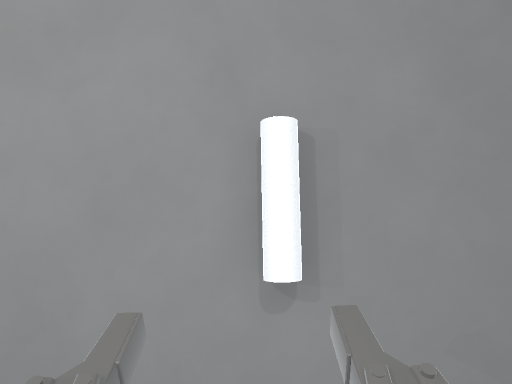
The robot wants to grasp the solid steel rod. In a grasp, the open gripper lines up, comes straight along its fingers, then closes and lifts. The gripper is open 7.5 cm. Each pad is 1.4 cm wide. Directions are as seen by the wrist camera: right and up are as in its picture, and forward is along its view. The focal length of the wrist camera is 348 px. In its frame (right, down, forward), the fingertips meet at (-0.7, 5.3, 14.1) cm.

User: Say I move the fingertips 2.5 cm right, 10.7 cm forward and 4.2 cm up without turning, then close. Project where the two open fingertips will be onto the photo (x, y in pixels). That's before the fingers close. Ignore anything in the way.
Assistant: (227, 209) and (333, 206)

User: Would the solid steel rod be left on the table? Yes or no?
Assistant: No

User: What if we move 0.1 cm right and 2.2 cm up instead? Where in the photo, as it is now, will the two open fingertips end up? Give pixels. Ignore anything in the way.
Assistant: (147, 272) and (333, 266)

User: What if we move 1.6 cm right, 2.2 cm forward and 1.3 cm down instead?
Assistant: (194, 336) and (355, 330)

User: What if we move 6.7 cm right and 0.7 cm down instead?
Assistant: (311, 343) and (497, 337)

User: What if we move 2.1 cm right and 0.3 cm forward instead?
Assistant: (198, 323) and (379, 317)

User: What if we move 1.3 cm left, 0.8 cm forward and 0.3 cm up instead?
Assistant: (120, 311) and (295, 305)

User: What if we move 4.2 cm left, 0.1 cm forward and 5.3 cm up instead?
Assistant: (43, 194) and (227, 187)

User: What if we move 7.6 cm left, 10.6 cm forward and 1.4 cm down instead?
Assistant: (85, 287) and (190, 284)

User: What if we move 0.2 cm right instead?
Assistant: (149, 326) and (334, 320)
